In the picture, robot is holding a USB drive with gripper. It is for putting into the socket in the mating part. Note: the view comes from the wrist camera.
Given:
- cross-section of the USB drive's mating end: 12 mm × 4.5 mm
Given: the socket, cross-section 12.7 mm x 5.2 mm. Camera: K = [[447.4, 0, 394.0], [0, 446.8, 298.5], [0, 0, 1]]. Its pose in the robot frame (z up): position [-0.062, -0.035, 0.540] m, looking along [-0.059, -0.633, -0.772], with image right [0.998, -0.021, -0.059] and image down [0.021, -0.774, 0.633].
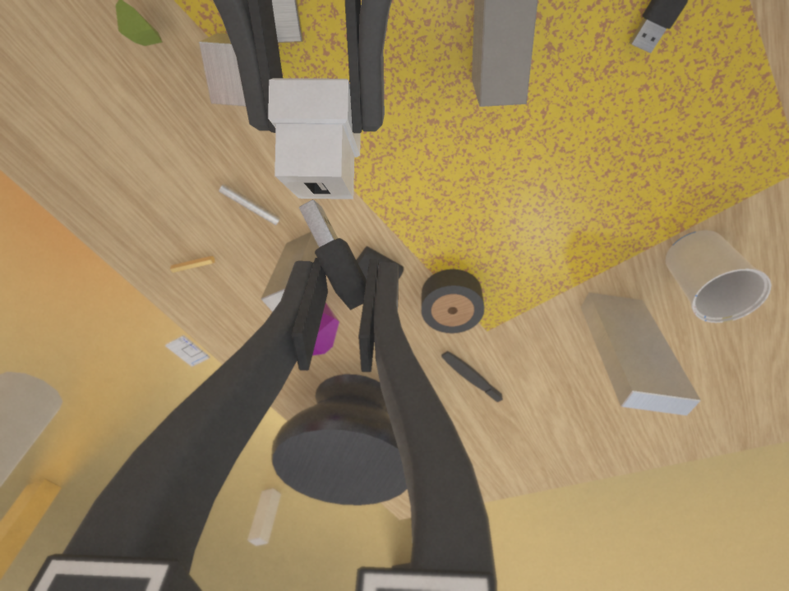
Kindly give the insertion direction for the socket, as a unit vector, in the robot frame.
[0.00, 0.77, -0.64]

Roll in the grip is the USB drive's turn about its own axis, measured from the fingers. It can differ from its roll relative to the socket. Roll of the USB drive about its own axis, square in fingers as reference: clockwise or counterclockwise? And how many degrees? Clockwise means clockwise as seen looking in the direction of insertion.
1° clockwise

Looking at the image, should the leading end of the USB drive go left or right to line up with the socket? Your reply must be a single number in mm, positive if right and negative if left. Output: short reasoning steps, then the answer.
Leading end at [310, 206], socket at [317, 188]
Gap along the axis ≈ 5.2 mm
Pushed straight in, it lands at [310, 187]
Its miss has a component of 7.0 px left
Scale that way ≈ 3.72 px/mm
Offset = 7.0 / 3.72 = 1.9 mm
Answer: 1.9

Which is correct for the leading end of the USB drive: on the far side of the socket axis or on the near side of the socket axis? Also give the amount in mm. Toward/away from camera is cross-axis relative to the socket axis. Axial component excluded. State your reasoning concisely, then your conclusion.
Leading end at [310, 206], socket at [317, 188]
Gap along the axis ≈ 5.2 mm
Pushed straight in, it lands at [310, 187]
Its miss has a component of 0.7 px to the near side
Scale that way ≈ 0.9 px/mm
Offset = 0.7 / 0.9 = 0.8 mm
Answer: 0.8 mm to the near side

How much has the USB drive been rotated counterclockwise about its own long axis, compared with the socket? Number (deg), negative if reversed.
0

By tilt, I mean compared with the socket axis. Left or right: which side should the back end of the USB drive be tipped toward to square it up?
Left

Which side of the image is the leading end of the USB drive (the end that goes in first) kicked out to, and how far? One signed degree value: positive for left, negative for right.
28°

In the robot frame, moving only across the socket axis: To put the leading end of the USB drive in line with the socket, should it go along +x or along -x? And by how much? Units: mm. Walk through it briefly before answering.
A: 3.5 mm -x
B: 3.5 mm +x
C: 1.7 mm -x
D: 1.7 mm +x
Move right ≈ 1.9 mm, along [0.97, -0.15, -0.18]
Move to the far side ≈ 0.8 mm, along [-0.24, -0.62, -0.75]
x: 1.9 × 0.97 + 0.8 × -0.24 = 1.7 mm
Answer: D

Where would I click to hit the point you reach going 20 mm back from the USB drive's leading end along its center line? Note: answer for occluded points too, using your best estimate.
[344, 271]

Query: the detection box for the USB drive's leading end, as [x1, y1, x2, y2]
[298, 198, 321, 213]

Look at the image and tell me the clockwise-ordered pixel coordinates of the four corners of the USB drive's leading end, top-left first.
[298, 206], [313, 198], [321, 206], [308, 213]

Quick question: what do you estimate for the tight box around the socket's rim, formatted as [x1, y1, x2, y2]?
[303, 182, 331, 194]

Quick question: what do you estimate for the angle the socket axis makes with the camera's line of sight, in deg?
76

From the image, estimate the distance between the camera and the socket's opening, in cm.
12.8 cm

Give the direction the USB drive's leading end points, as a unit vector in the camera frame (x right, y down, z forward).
[-0.46, -0.89, -0.03]

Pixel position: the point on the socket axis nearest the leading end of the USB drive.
[317, 207]

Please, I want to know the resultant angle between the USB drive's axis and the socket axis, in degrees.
28

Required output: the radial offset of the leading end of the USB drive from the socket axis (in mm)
2.0
